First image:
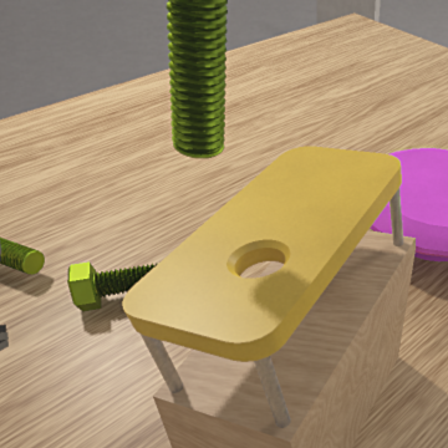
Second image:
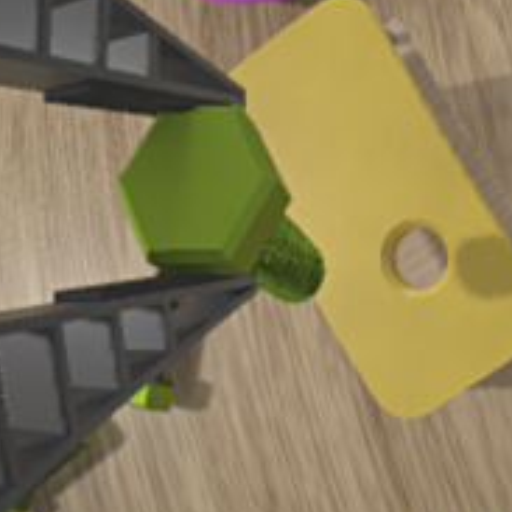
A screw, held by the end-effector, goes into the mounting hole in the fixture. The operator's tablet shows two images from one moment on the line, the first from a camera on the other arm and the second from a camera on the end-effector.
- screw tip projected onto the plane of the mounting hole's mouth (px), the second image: (349, 268)
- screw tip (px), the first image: (198, 146)
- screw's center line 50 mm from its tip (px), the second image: (230, 216)
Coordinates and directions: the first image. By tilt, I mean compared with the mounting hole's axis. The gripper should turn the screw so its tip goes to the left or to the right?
So the tip goes to the right.
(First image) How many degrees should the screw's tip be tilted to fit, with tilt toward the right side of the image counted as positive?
15°
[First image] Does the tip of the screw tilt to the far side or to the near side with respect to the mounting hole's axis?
far side
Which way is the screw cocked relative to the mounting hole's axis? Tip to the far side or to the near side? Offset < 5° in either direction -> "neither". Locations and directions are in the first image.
far side
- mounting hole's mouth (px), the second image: (416, 258)
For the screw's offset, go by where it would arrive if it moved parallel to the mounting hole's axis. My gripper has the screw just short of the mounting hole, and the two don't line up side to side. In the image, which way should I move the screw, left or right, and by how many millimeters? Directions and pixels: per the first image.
Right, 7.7 mm
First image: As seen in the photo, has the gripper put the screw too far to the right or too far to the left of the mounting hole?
It has put it too far to the left.
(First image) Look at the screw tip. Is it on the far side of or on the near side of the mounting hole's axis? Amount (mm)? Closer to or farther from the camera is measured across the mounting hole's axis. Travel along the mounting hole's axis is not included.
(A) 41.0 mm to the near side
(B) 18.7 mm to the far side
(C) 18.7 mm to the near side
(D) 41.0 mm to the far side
B
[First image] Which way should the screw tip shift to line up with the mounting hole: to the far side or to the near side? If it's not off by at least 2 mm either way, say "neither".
near side
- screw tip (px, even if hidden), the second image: (295, 271)
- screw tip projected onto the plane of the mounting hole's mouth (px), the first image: (227, 235)
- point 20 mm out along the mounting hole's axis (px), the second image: (391, 259)
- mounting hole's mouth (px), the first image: (258, 258)
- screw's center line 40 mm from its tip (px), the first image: (197, 12)
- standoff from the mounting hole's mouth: 34.3 mm
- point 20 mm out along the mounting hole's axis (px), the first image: (243, 206)
